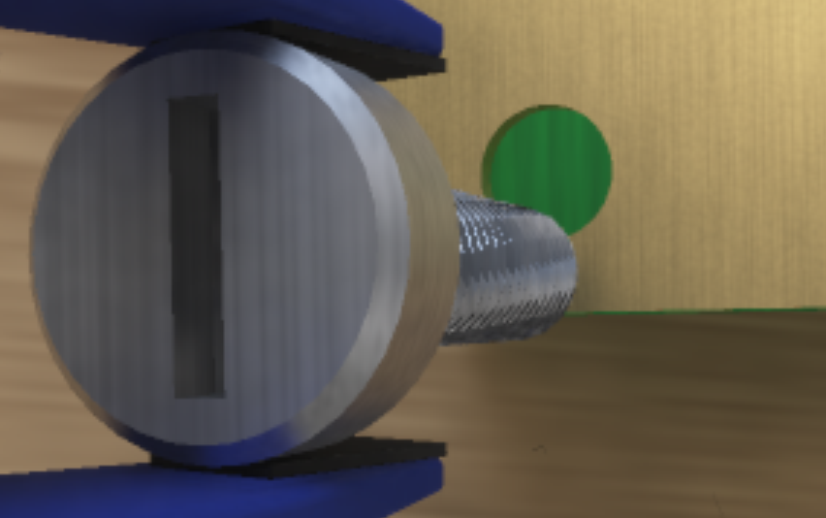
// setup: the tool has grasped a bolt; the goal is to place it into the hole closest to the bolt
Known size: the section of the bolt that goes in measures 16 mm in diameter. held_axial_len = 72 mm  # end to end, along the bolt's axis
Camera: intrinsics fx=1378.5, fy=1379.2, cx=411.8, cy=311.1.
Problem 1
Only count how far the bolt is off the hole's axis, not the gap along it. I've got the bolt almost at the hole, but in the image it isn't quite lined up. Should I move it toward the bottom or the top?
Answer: top

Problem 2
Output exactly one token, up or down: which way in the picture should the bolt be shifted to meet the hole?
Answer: up

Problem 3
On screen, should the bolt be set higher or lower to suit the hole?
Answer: higher
